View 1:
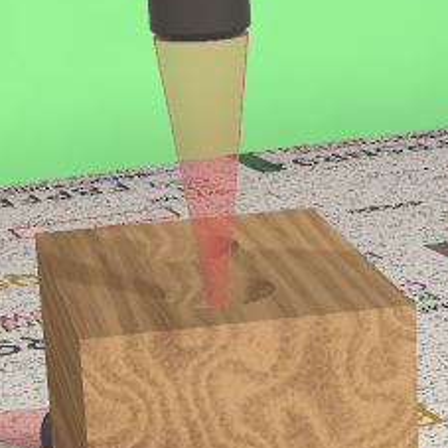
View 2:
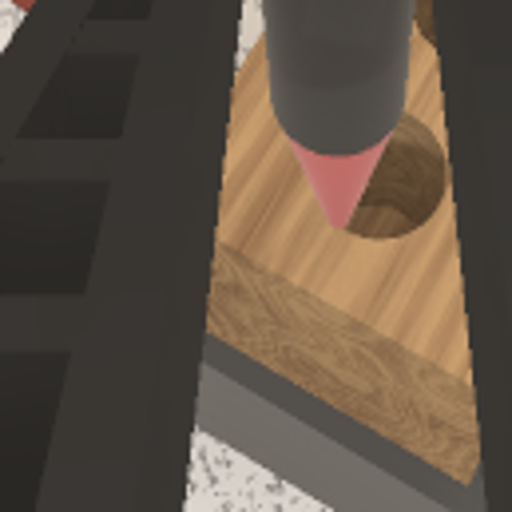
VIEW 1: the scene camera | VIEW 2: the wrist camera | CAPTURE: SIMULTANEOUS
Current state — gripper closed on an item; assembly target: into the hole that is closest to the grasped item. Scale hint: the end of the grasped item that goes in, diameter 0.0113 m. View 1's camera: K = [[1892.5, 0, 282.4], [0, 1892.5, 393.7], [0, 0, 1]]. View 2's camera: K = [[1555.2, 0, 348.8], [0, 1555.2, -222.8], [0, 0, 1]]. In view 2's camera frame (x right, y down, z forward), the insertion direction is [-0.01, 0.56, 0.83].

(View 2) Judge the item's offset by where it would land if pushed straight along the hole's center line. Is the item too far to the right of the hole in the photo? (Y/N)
N

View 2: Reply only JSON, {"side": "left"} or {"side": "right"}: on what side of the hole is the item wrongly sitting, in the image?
{"side": "left"}

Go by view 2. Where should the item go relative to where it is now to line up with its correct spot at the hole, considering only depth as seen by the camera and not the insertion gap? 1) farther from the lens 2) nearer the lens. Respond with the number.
1

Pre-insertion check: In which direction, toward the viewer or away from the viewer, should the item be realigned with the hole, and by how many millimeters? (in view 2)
Away from the viewer, 5.3 mm

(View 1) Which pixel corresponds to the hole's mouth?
(217, 291)

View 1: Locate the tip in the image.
(216, 304)

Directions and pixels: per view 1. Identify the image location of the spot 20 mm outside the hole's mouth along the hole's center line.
(208, 133)

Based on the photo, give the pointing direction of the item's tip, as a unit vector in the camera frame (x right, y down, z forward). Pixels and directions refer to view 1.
[0.05, 0.94, 0.32]

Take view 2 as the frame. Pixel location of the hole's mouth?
(378, 171)

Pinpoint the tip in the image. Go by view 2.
(338, 218)

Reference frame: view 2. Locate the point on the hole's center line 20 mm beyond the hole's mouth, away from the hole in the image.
(383, 99)

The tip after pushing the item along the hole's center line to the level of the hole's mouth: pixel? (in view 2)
(338, 218)

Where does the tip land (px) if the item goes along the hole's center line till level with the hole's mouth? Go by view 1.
(216, 306)
